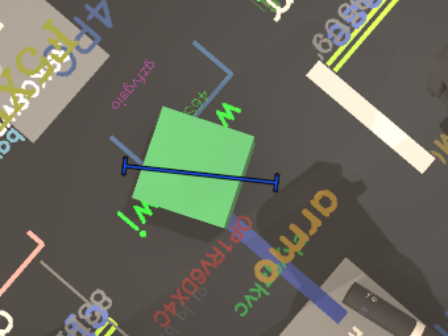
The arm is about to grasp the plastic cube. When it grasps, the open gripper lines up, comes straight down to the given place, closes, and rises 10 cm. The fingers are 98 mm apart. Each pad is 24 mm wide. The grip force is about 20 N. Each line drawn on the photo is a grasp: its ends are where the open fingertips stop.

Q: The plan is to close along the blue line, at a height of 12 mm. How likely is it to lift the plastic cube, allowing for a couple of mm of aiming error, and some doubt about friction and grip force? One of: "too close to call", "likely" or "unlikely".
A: likely
